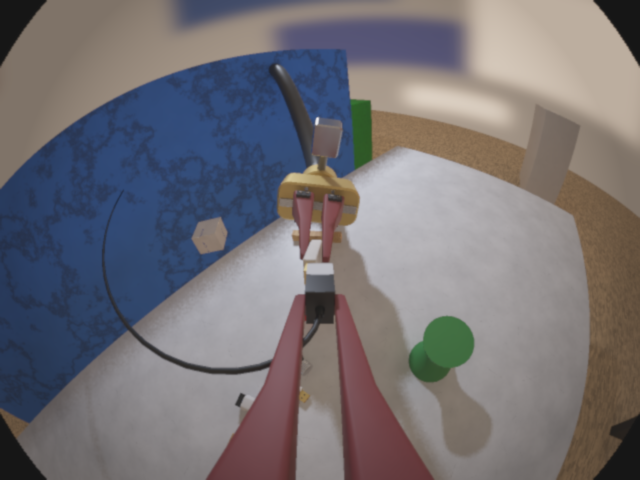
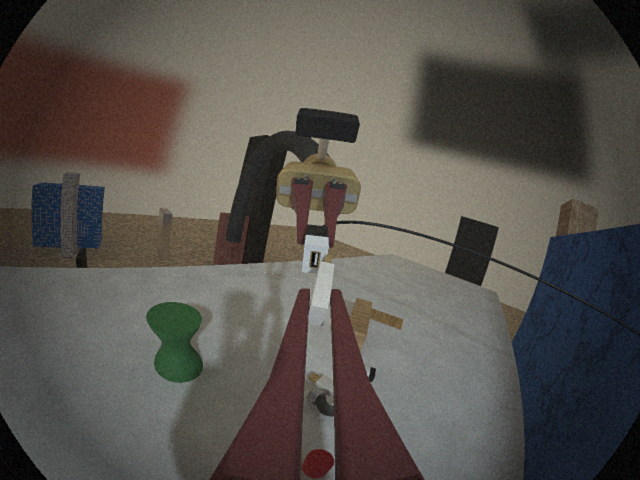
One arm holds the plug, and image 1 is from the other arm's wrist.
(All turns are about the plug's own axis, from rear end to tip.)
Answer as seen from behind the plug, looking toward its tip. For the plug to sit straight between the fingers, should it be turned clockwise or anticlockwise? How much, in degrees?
9 degrees anticlockwise
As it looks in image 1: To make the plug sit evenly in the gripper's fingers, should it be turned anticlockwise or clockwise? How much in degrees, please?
9 degrees clockwise
